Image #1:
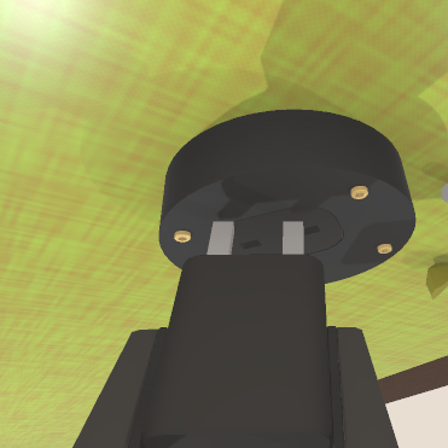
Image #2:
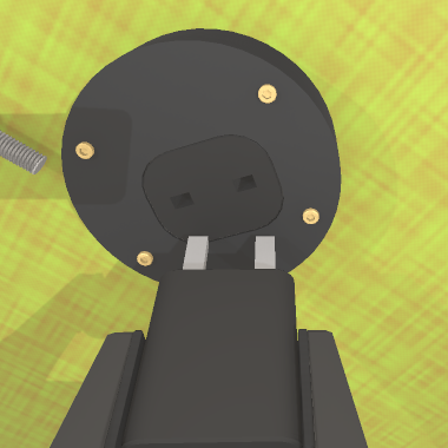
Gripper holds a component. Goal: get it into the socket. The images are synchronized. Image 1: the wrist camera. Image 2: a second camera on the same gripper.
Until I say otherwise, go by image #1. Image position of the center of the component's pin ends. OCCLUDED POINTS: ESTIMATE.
(258, 224)
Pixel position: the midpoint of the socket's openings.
(279, 237)
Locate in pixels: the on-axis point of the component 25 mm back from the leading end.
(252, 291)
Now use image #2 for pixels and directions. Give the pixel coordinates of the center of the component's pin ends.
(232, 239)
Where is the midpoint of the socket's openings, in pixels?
(212, 192)
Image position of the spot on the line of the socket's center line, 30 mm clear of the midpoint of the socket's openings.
(191, 247)
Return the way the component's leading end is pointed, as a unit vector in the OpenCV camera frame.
[-0.02, -0.63, 0.78]
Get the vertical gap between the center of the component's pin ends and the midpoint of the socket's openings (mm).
3 mm
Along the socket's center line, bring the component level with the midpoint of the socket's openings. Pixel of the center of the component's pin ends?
(233, 234)
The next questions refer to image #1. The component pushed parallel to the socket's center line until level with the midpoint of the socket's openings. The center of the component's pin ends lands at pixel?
(258, 216)
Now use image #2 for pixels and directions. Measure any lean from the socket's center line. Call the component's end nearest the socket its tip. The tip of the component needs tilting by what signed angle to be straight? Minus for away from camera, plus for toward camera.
-12°
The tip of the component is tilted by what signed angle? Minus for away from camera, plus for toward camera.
+12°
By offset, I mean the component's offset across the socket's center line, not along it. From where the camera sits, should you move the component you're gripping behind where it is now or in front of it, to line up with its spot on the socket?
In front
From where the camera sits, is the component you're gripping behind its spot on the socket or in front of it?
Behind
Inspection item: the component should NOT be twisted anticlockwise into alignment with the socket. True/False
False
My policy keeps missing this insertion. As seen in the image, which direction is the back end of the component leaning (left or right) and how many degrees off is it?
Right, 8 degrees
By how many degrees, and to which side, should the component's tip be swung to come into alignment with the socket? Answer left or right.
8 degrees, right
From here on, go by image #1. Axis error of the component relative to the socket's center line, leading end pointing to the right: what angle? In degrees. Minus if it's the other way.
5
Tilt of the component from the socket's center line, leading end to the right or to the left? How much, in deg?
Right, 5°
